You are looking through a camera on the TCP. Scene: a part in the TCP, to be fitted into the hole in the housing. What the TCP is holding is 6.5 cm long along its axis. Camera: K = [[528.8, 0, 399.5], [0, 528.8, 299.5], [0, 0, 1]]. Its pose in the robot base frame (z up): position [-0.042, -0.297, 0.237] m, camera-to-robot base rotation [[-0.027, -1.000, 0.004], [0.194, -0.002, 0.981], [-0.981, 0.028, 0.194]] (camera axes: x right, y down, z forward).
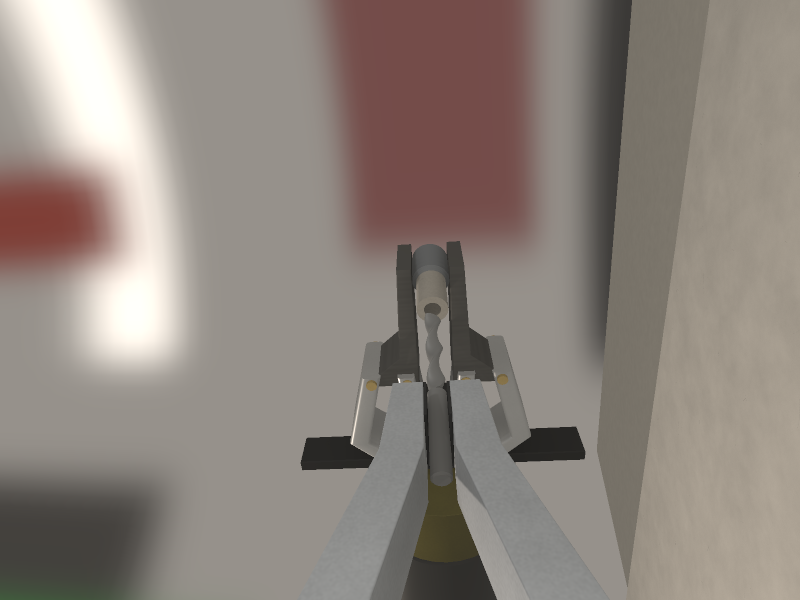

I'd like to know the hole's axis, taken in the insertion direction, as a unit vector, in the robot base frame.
[0.58, 0.80, 0.13]
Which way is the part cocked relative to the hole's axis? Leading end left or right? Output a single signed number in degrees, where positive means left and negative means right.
0
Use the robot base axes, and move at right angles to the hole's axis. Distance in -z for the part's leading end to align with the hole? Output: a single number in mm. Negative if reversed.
0
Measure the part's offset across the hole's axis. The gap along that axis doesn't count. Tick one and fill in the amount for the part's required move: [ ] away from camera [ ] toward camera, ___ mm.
Away from camera, 3 mm
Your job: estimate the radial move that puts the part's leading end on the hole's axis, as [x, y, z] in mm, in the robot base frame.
[-2.7, 2.0, 0.1]
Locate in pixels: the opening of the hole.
(432, 309)
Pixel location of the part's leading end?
(432, 316)
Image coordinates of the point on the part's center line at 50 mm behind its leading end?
(439, 432)
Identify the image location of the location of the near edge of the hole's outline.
(432, 302)
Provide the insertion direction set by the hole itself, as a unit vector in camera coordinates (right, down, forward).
[0.02, -0.58, 0.81]
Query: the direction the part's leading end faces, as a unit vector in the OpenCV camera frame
[0.02, -0.58, 0.81]
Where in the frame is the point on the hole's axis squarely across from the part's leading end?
(433, 324)
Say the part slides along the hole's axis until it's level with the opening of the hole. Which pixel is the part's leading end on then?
(431, 302)
